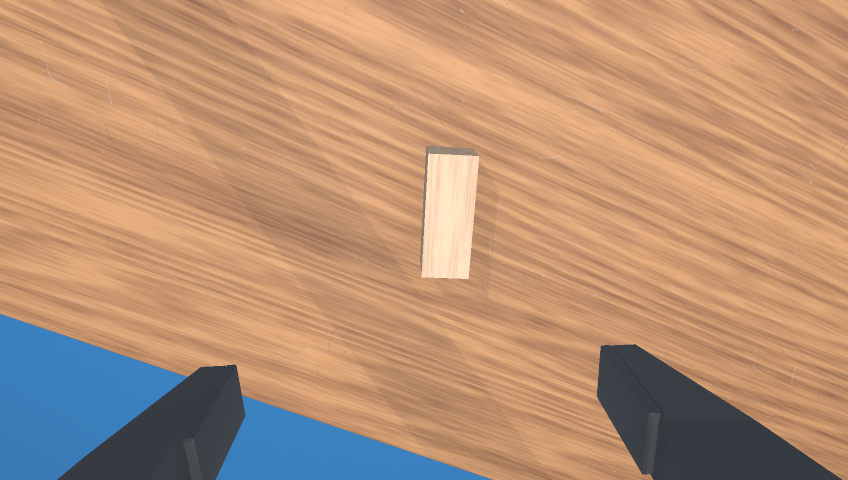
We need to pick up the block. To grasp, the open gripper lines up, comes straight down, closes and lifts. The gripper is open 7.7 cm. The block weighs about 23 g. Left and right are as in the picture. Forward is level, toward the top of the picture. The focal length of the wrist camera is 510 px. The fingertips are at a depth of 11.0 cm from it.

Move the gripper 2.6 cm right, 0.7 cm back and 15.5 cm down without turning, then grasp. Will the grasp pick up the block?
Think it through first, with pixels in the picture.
Open fingertips: (387, 219) and (538, 212)
Their height above the table: 1.4 cm
Way in: clear.
The fingers overlap it by 1.2 cm from their tips.
Width at the pads: 2.3 cm
Once gripped, the pads press on it head-on.
Weight: about 23 g
Center of mass: (447, 211), 0.2 cm horizontally from the middle of where it's gripped
The pads can hold that.
Answer: Yes

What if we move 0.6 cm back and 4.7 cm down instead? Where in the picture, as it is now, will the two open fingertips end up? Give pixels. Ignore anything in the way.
(290, 316) and (541, 304)

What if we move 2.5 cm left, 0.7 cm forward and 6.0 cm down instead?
(217, 260) and (457, 248)
